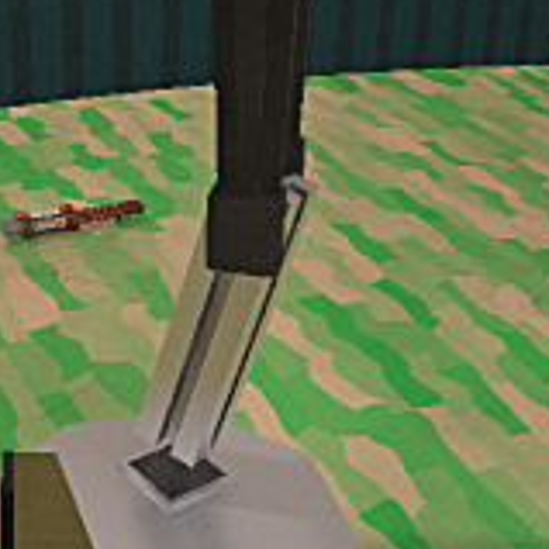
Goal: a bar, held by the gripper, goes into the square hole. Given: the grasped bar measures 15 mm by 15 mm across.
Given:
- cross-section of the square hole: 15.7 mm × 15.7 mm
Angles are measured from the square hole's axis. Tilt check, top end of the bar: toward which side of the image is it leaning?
Right
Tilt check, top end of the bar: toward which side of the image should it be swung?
Left
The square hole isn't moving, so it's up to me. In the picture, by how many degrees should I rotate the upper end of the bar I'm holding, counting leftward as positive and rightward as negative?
13°
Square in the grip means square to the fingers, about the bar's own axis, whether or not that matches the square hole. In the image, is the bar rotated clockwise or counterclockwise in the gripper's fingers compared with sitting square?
clockwise
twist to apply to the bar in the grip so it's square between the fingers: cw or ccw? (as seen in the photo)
ccw
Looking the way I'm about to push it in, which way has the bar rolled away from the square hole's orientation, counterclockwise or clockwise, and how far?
Counterclockwise, 22°.
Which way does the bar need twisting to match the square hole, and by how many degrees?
Clockwise, 22°
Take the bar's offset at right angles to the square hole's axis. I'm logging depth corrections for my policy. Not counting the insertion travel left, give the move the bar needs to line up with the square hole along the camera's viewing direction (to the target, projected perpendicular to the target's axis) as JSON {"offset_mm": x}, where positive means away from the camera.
{"offset_mm": -3.0}
